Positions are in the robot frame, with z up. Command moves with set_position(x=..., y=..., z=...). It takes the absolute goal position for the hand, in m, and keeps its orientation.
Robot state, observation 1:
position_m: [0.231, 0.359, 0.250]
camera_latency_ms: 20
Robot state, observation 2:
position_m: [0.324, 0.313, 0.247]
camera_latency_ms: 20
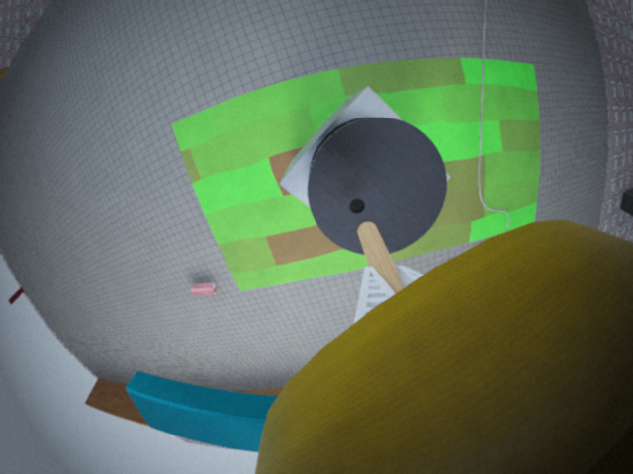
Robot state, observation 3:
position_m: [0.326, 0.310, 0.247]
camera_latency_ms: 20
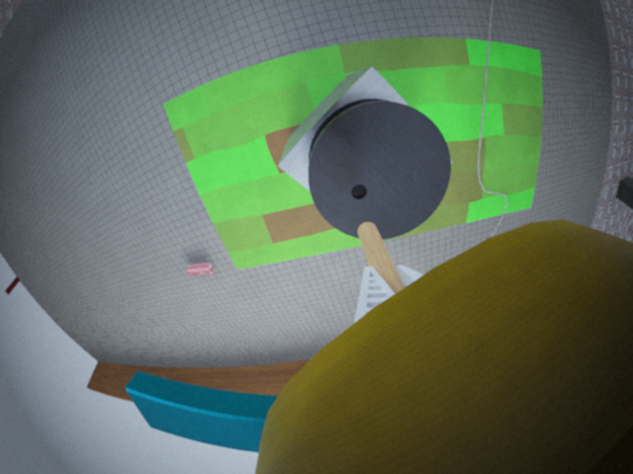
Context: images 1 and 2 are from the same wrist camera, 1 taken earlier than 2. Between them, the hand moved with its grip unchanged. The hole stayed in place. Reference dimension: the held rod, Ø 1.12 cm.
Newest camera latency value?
20 ms

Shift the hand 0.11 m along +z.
set_position(x=0.326, y=0.310, z=0.357)
